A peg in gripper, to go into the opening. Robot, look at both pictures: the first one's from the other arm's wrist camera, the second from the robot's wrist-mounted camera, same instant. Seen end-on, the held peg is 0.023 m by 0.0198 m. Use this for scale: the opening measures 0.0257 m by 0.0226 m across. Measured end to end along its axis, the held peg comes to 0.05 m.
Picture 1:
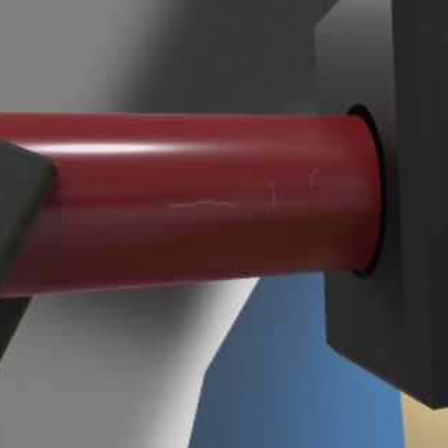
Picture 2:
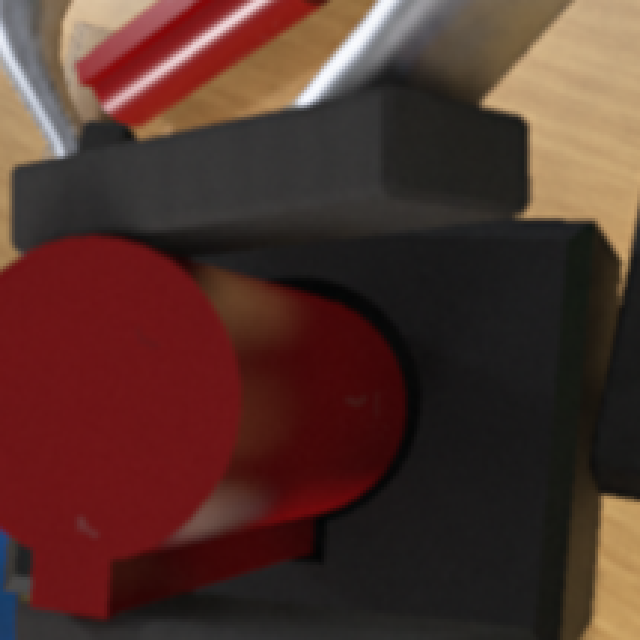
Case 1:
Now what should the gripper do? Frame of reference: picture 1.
It's lined up and straight, so guide it straight in.

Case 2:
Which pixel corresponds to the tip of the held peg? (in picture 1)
(355, 192)

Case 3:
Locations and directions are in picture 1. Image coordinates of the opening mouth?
(357, 191)

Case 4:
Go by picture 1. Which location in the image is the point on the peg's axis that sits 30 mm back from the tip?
(96, 201)

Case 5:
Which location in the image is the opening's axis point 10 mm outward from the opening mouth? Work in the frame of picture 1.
(279, 194)

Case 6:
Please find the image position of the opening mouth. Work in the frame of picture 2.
(294, 400)

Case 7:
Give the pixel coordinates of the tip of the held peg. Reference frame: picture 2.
(294, 405)

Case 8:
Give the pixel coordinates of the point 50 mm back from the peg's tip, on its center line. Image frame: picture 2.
(84, 399)

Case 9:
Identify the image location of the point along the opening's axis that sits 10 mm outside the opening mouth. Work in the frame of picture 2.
(263, 399)

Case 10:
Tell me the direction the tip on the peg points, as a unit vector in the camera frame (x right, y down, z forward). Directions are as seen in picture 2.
[0.44, 0.01, 0.90]

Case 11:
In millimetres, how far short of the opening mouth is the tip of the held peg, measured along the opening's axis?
0.2 mm

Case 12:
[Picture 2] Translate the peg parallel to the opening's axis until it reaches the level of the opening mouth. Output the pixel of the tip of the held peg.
(294, 405)

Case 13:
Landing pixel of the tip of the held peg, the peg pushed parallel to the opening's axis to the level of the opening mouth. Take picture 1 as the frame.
(357, 192)
